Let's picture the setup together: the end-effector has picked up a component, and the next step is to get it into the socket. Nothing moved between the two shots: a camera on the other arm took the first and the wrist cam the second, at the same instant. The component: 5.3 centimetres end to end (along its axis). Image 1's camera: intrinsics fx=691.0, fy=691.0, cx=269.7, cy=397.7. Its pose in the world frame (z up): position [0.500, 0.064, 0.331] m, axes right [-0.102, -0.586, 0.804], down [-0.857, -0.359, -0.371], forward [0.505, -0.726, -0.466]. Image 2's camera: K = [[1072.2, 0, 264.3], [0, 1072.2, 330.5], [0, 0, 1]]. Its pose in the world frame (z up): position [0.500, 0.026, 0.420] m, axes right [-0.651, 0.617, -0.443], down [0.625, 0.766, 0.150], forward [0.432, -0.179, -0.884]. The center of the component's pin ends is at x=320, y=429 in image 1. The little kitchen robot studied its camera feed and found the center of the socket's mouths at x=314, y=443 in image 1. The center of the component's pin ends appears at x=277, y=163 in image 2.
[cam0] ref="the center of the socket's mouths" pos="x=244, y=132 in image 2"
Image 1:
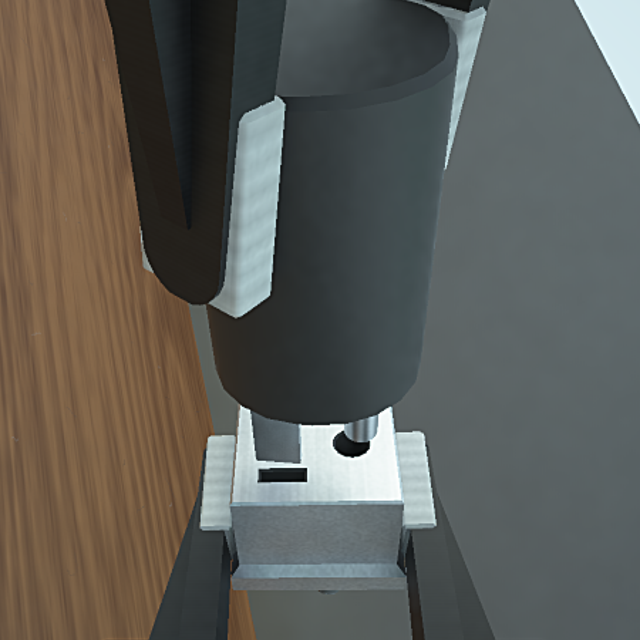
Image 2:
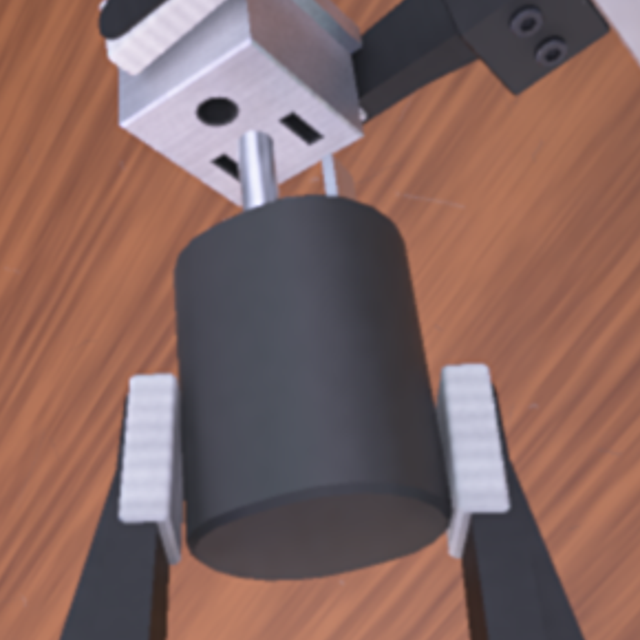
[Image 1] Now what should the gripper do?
Roll the component 7.2 degrees counterclockwise, as seen from its tail end. Move the component 0.8 mm left and 5.6 mm away from the camera. Then guide it straight in.
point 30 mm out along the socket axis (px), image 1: x=311, y=291
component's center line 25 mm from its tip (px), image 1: x=318, y=288
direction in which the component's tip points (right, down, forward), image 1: [0.06, 0.71, 0.70]
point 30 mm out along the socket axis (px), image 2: x=261, y=311
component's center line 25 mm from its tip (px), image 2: x=295, y=322
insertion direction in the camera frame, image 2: [-0.08, -0.86, 0.51]
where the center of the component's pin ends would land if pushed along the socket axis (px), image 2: x=271, y=110
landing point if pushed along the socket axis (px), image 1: x=320, y=470
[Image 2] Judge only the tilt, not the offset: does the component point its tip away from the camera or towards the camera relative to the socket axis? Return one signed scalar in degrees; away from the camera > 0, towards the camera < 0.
0.0
